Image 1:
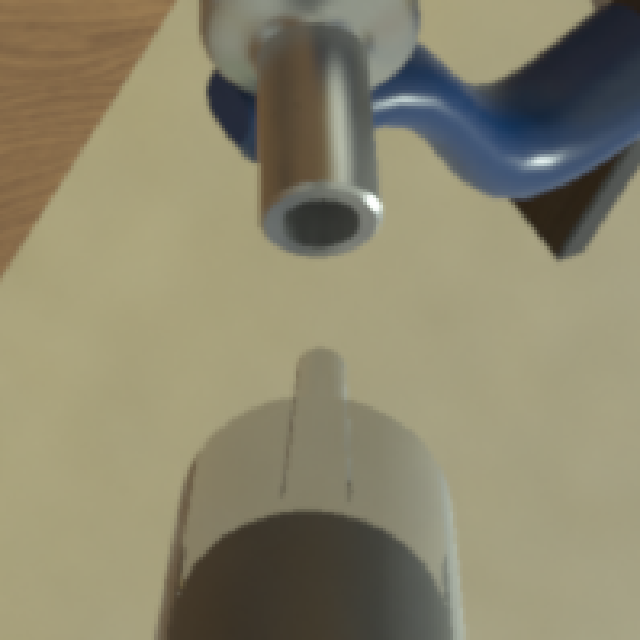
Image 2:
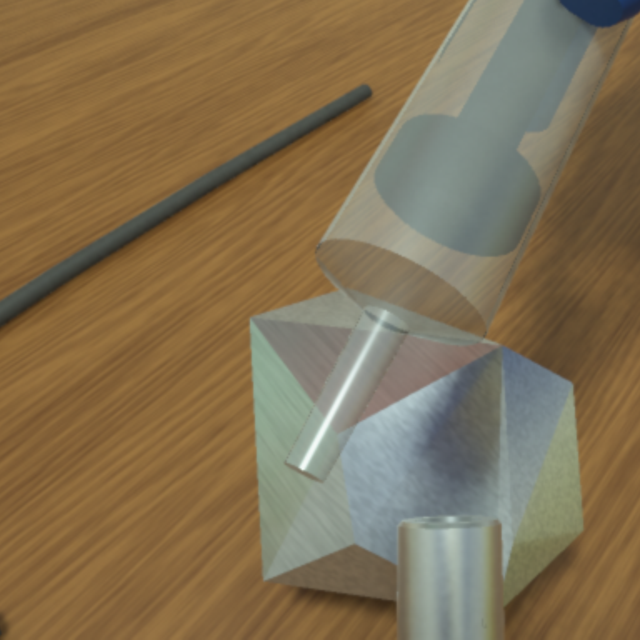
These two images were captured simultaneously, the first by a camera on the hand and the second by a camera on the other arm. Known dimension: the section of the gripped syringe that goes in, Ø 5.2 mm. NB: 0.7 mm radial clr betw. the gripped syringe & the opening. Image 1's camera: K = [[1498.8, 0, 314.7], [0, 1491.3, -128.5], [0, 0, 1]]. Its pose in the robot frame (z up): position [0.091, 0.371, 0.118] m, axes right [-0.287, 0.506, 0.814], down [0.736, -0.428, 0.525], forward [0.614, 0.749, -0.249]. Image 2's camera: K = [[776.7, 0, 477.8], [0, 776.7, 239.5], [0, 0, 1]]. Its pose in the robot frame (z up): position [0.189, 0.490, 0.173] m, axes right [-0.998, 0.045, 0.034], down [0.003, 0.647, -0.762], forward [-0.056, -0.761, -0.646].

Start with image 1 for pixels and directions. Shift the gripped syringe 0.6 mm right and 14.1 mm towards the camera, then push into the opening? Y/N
No. Tilt the gripped syringe's rear end 3° right and 28° away from the camera, pivoting on its leading end. Then make that move, and guide it straight in.
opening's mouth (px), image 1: (320, 223)
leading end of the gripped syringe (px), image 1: (321, 369)
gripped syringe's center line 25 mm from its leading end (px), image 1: (313, 566)
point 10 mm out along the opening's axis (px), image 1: (326, 332)
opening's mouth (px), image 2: (449, 519)
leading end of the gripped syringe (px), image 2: (303, 473)
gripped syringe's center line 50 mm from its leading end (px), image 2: (511, 88)
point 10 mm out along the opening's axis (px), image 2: (448, 414)
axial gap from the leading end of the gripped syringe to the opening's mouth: 4.7 mm
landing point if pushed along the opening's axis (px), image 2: (301, 526)
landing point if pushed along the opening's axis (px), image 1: (318, 321)
